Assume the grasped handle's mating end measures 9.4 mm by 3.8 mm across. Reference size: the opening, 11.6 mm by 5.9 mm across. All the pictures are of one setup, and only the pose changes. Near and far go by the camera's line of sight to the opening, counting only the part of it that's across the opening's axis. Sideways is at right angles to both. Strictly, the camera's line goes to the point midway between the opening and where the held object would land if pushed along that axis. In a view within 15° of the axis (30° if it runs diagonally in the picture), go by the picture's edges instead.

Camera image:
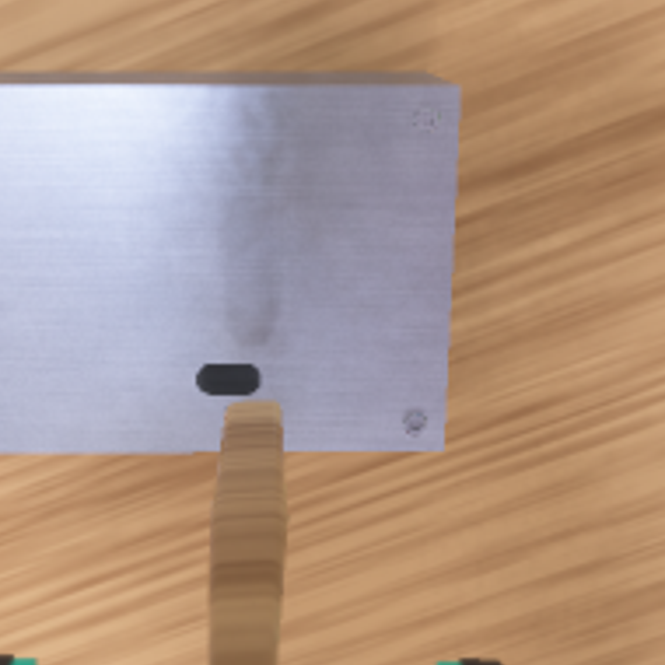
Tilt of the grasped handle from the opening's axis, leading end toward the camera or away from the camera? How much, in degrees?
away, 6 degrees
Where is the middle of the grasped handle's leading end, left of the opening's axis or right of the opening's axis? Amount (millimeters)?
right, 4 mm
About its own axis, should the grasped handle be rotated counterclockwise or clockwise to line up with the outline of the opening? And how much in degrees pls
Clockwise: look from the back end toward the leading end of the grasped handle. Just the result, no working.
clockwise, 4 degrees
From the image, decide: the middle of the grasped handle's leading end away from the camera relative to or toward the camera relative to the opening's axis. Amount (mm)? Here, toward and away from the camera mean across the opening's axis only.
away, 2 mm
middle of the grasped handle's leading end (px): [253, 407]
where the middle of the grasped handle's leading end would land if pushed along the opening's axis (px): [253, 388]

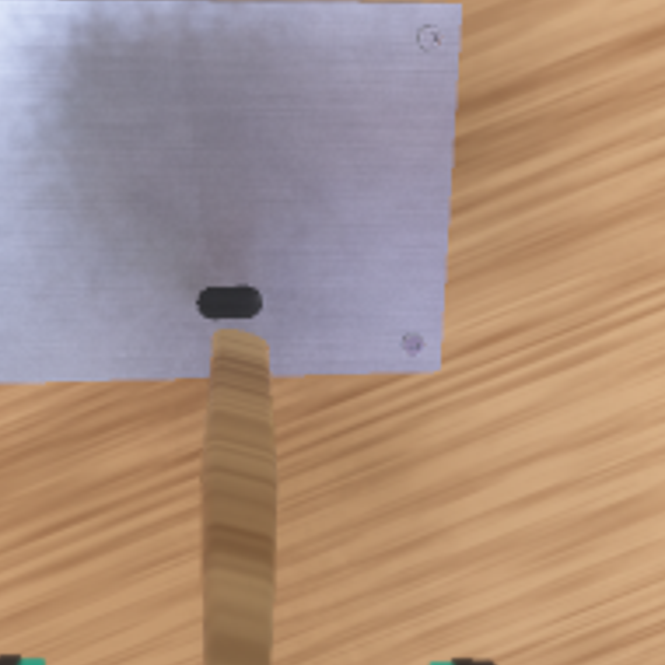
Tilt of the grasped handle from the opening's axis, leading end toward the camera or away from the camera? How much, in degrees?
away, 4 degrees
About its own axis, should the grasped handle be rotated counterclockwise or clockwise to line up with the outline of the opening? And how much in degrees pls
counterclockwise, 14 degrees
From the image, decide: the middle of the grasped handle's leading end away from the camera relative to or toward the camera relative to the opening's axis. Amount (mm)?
away, 3 mm
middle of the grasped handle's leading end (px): [240, 337]
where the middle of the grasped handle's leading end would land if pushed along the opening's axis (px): [232, 319]

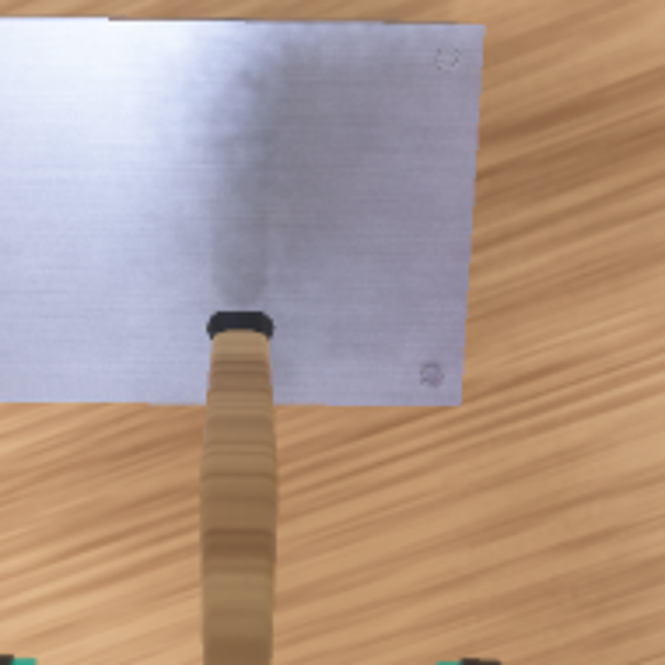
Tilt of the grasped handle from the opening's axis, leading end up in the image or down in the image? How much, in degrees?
0 degrees
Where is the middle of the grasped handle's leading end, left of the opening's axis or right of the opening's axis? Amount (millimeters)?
0 mm
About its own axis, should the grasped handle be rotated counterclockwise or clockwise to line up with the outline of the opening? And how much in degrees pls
0 degrees
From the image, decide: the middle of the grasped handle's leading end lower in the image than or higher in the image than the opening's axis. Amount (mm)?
0 mm
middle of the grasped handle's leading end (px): [240, 337]
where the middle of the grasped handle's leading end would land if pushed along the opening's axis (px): [240, 328]

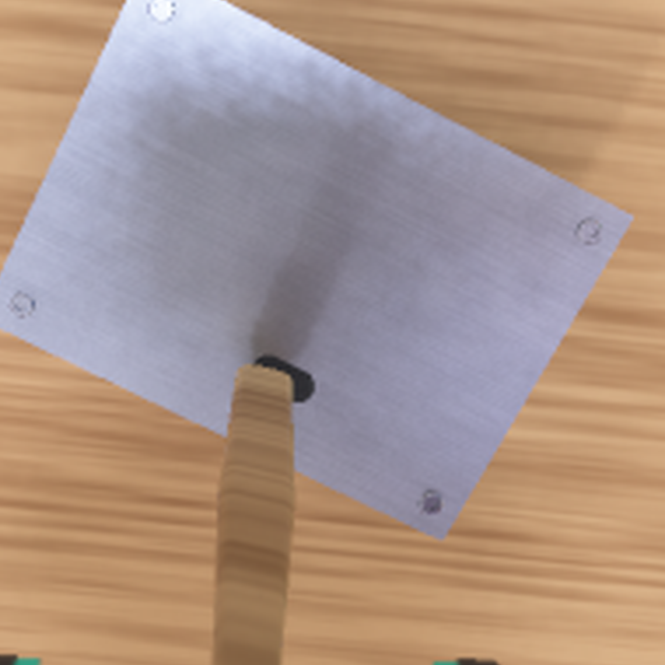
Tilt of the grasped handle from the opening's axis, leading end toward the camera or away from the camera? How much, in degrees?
away, 2 degrees
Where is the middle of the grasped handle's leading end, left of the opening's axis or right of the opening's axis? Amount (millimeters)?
left, 3 mm
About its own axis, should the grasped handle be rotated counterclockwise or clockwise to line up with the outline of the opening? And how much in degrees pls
clockwise, 14 degrees
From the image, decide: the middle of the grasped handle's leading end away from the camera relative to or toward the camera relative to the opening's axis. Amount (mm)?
toward, 2 mm
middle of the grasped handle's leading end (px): [264, 373]
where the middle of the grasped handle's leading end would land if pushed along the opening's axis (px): [264, 370]

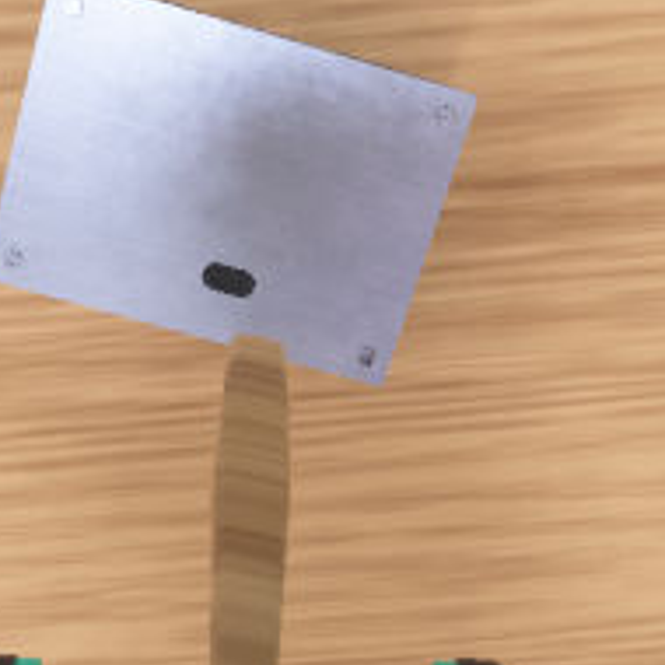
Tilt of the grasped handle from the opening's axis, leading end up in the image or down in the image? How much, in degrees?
0 degrees
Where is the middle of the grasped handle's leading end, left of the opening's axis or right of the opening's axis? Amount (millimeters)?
right, 6 mm
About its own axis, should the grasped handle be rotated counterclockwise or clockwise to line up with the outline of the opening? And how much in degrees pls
clockwise, 3 degrees
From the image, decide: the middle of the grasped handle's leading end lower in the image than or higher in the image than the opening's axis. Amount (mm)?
higher, 2 mm
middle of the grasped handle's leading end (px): [257, 342]
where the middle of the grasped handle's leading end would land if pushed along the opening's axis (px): [255, 270]

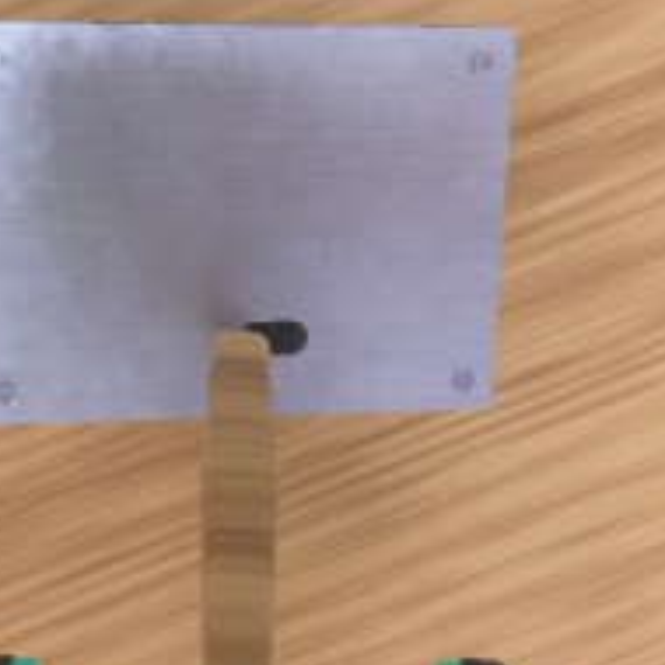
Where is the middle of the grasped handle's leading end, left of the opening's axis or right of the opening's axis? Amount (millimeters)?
left, 5 mm
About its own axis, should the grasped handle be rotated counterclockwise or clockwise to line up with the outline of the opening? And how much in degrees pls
counterclockwise, 4 degrees
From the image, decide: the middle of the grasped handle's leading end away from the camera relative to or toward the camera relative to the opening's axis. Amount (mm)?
toward, 3 mm
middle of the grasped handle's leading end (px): [240, 337]
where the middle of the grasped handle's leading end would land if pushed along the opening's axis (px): [240, 336]

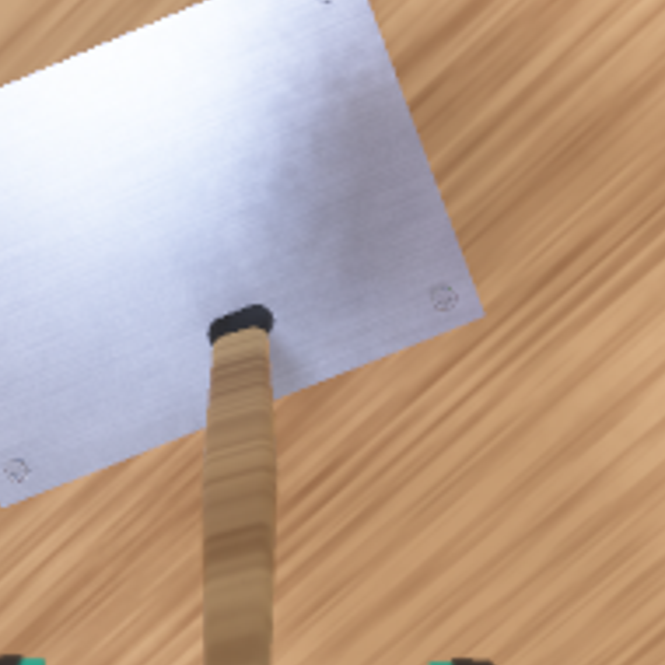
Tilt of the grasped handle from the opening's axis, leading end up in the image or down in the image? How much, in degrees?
up, 4 degrees
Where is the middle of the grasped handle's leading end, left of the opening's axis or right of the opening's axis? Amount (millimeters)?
0 mm
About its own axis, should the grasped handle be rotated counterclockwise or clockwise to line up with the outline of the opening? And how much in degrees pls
counterclockwise, 6 degrees
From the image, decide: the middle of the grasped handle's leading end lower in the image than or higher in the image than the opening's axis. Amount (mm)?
lower, 1 mm
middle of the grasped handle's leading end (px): [240, 337]
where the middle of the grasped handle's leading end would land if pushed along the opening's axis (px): [240, 336]

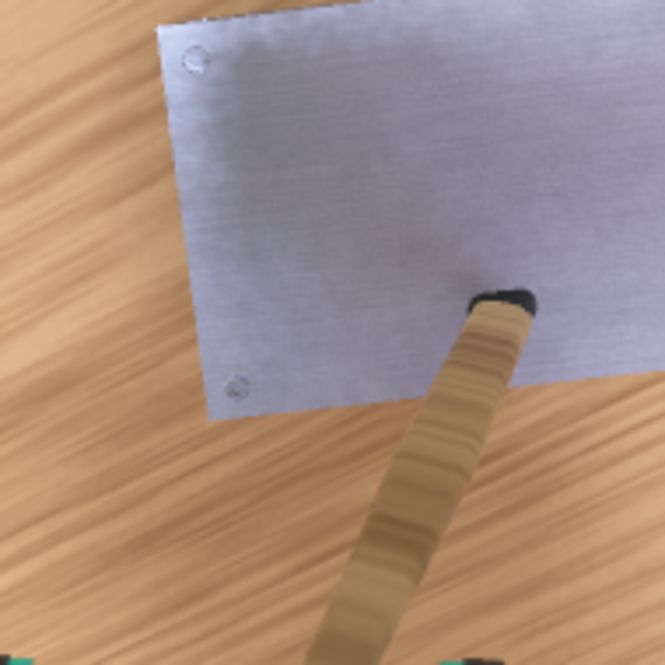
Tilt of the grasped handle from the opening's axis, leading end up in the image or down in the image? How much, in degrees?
up, 3 degrees
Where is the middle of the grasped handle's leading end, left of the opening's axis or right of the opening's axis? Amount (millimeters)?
0 mm
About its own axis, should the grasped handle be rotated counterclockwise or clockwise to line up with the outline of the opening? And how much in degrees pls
counterclockwise, 16 degrees
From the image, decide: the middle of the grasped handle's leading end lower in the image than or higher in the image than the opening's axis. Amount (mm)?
higher, 1 mm
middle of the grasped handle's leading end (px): [505, 309]
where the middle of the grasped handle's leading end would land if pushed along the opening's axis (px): [500, 303]
